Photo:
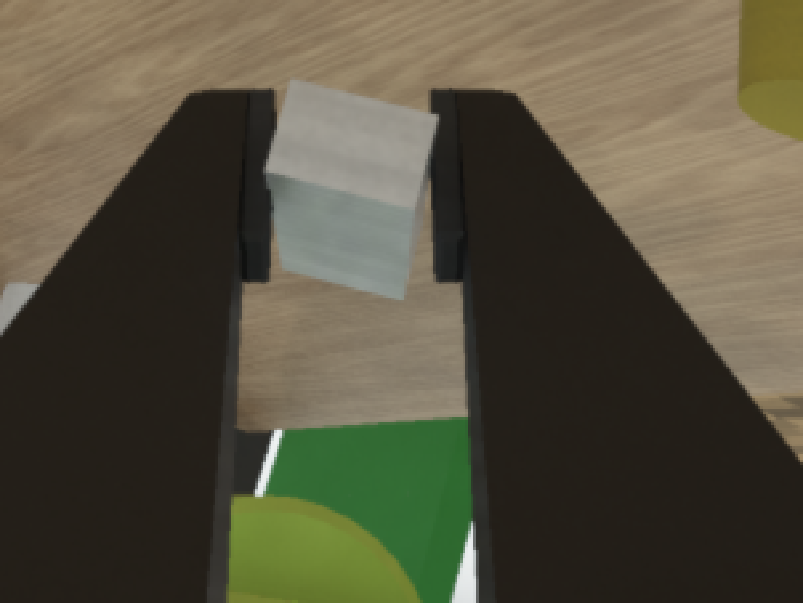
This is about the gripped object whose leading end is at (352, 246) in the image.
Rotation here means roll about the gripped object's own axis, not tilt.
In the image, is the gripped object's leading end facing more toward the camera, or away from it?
Away
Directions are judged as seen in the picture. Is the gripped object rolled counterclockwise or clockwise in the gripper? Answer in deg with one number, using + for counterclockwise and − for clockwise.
-14.6
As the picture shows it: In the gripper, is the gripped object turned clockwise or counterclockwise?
Clockwise
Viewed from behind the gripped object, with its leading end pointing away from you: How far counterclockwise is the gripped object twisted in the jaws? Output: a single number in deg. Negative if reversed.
-14.6
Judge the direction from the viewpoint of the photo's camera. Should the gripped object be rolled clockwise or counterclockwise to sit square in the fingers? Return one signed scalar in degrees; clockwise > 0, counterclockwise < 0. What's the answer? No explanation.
-14.6
